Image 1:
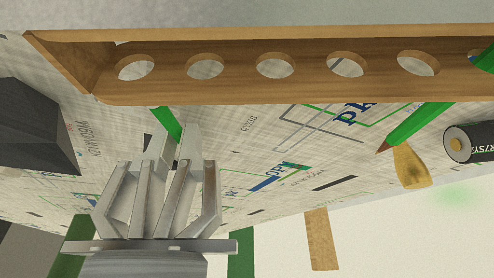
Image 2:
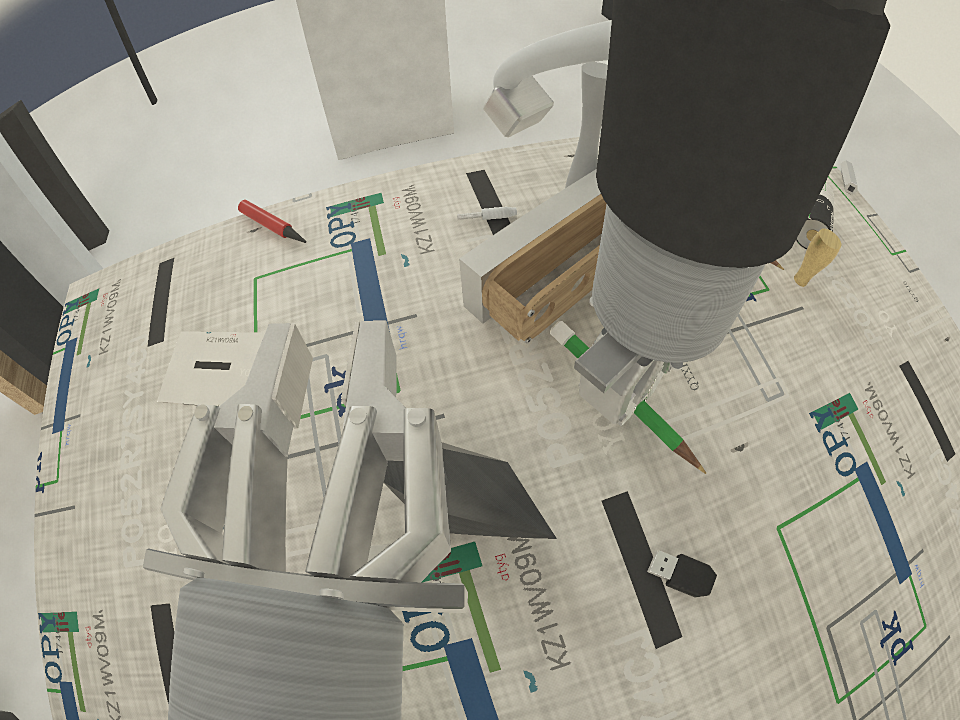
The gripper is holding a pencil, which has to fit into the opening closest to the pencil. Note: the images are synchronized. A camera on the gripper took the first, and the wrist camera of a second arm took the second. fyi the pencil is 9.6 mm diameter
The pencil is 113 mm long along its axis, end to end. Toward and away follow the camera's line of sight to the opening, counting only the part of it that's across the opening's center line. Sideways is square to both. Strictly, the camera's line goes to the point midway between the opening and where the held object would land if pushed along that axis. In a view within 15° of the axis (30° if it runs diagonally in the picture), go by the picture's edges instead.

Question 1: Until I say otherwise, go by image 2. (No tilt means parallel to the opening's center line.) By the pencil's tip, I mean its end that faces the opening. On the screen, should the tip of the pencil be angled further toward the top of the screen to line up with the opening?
No
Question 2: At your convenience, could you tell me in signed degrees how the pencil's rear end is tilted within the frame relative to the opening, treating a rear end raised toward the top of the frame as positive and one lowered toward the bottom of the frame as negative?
-2.6°
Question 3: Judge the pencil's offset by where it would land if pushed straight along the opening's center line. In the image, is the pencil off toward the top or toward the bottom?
Bottom
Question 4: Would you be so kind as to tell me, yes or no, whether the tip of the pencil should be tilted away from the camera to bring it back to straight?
Yes
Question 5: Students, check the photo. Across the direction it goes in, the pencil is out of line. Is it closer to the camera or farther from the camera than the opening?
Closer
